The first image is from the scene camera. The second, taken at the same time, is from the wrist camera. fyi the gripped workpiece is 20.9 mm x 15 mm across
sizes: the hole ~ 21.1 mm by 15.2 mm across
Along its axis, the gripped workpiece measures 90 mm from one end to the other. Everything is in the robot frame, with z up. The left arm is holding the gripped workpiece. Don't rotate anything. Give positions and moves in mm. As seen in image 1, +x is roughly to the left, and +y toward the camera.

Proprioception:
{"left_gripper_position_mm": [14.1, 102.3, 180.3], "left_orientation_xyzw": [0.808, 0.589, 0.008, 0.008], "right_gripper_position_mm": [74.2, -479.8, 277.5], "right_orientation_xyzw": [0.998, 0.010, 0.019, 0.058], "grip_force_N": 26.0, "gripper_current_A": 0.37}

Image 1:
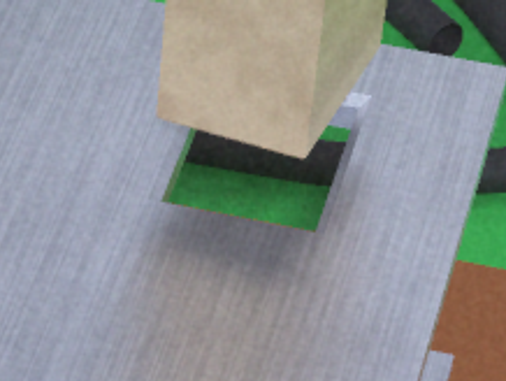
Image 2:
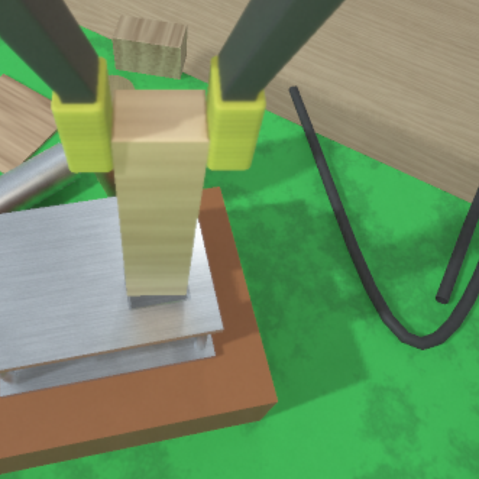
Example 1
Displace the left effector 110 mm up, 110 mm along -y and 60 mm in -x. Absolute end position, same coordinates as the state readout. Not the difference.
[-45.9, -7.7, 290.3]
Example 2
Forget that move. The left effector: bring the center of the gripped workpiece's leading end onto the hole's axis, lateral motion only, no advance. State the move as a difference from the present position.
[0.0, 0.1, 0.0]
